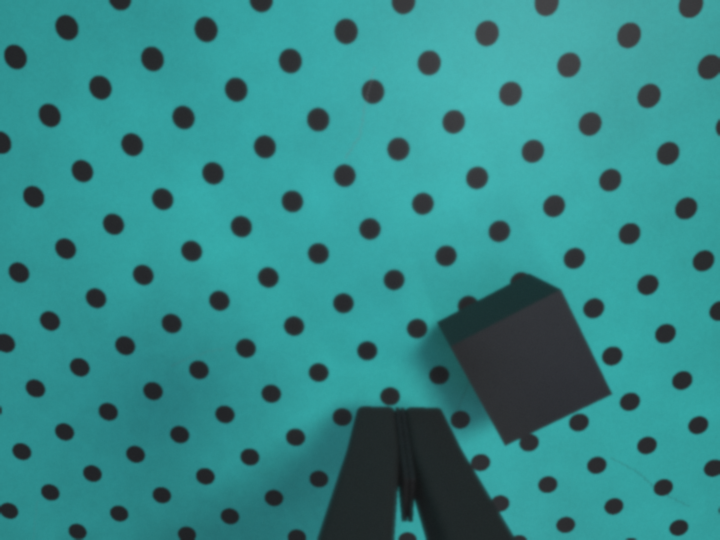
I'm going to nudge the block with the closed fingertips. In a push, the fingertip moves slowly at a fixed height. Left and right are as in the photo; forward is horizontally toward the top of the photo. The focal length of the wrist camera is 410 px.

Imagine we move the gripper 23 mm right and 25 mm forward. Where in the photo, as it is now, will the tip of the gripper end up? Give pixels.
[492, 335]

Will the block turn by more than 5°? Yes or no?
Yes

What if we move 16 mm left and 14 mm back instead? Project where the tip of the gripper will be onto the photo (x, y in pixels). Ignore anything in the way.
[338, 473]
